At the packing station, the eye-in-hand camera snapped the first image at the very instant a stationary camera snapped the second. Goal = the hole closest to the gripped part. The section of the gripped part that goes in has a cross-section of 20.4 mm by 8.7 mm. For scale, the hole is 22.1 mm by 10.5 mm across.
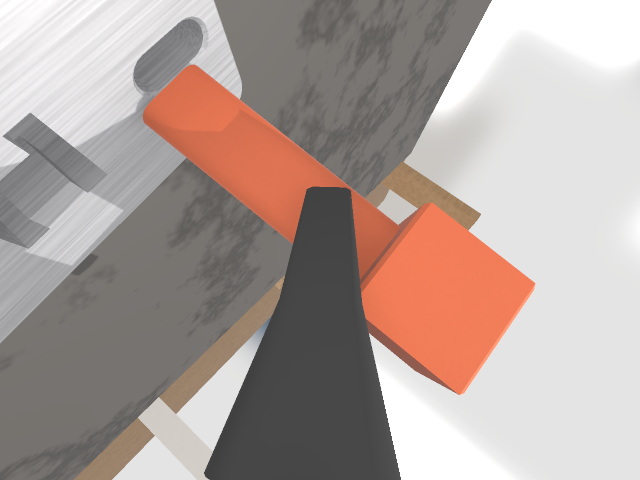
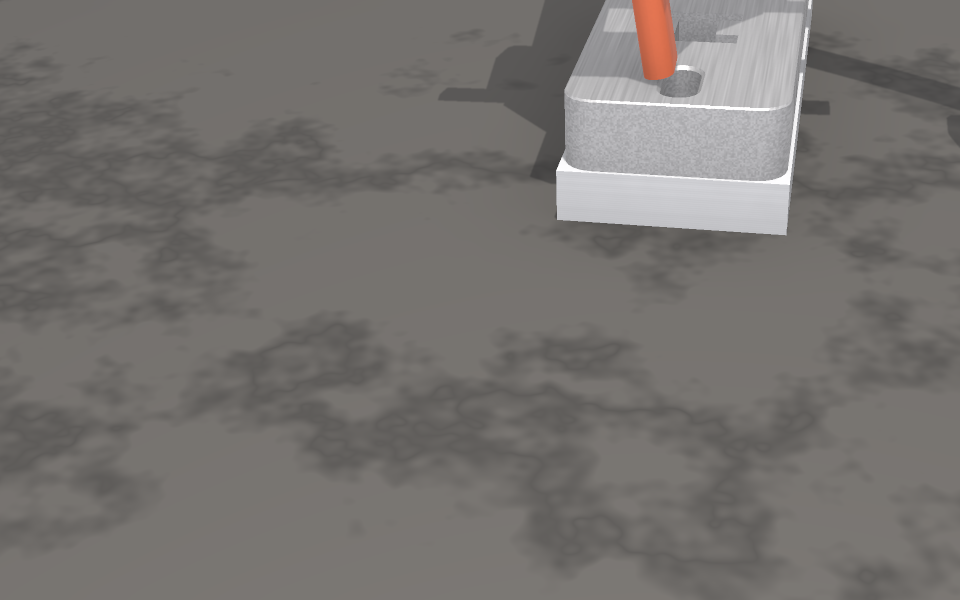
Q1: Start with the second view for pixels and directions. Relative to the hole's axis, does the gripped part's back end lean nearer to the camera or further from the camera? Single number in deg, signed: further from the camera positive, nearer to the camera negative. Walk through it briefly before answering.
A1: Tip at (660, 66)
10 mm back along its center line: (655, 33)
If it were straight, that would be at (661, 33)
The difference has a component of 0.1 px further from the camera
At about 1.25 px/mm, that's 0.1 / 1.25 = 0.1 mm
Its back end leans asin(0.1 / 10) = 1° that way, so its tip points nearer to the camera
So: 1
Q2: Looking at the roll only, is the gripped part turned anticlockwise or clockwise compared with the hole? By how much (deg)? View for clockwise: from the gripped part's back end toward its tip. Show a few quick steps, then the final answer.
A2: Across its tip, its midline runs from (645, 68) to (675, 64)
Matched to the hole, that would run from (645, 67) to (675, 64)
So it's rolled about 2° anticlockwise
So: 2° anticlockwise
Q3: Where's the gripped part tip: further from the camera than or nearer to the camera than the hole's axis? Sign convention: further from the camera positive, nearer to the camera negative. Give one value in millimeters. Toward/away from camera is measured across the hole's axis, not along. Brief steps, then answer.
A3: The second view: tip at (660, 66), hole at (681, 81)
The first view: tip at (172, 95), hole at (172, 58)
Let g be the gap along the axis, d the offset away from the second view's camera, and s the offset to the right in the second view
s ≈ -5.8 mm
In the second view it looks 4.2 mm out along the axis: 0.93 g + 0.38 d = 4.2
In the first view it looks 7.8 mm across the axis (down is positive): 0.96 d - 0.27 s = 7.8
Solving: g = 1.9 mm, d = 6.5 mm
So: 6.5
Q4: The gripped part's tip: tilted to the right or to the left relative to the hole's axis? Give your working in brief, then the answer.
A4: Tip at (660, 66)
10 mm back along its center line: (655, 33)
If it were straight, that would be at (661, 33)
The difference has a component of 5.6 px to the left
At about 3.54 px/mm, that's 5.6 / 3.54 = 1.6 mm
Its back end leans asin(1.6 / 10) = 9° that way, so its tip points to the right
So: right
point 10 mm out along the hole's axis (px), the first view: (201, 78)
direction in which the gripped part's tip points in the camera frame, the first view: [-0.78, -0.63, 0.06]
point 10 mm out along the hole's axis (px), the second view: (682, 47)
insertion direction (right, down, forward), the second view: [0.04, 0.86, 0.50]
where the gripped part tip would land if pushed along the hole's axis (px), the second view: (660, 72)
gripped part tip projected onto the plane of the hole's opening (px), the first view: (167, 91)
